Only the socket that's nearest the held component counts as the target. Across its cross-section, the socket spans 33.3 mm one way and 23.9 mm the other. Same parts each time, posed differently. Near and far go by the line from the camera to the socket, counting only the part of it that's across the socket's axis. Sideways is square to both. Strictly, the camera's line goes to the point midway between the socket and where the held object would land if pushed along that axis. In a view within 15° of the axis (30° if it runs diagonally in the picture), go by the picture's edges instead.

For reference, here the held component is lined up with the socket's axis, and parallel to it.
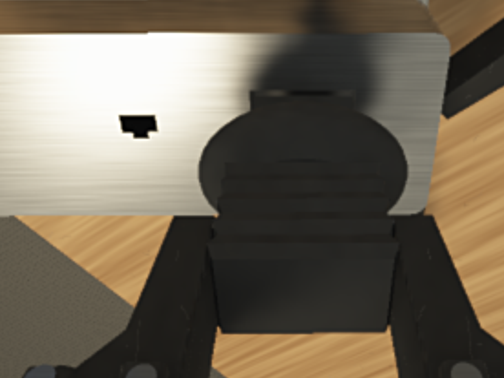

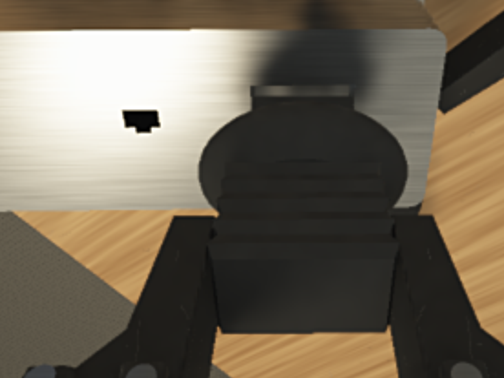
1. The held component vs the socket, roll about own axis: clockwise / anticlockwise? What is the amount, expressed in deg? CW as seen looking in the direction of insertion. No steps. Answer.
0°
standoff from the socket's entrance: 4.1 mm

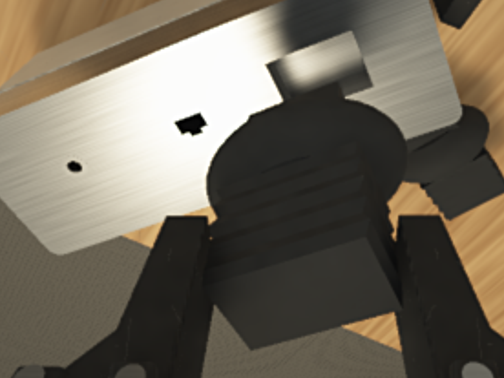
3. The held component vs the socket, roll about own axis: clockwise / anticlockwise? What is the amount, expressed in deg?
1° anticlockwise
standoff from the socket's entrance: 25.8 mm

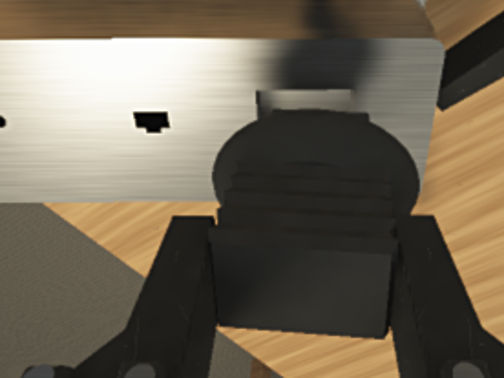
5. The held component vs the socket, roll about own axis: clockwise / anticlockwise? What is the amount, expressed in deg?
0°
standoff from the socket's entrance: 10.7 mm

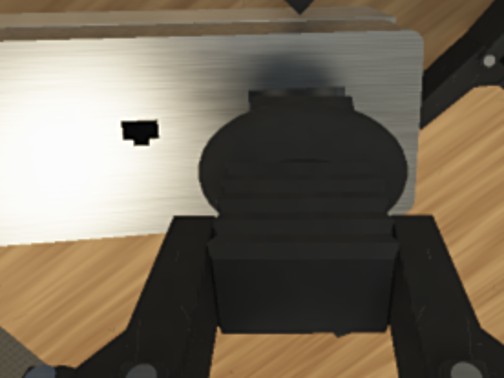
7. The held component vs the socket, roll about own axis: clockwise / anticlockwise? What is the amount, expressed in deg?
1° anticlockwise
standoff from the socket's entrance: 12.3 mm

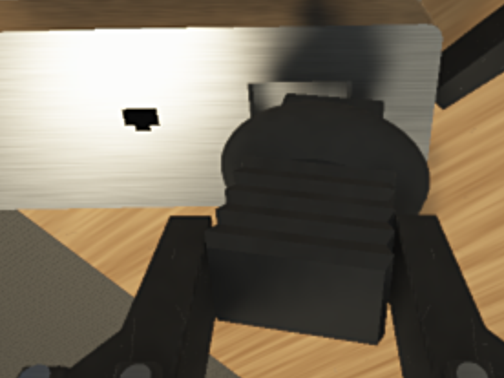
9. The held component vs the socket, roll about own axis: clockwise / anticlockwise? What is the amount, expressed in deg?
1° clockwise
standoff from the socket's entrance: 6.3 mm
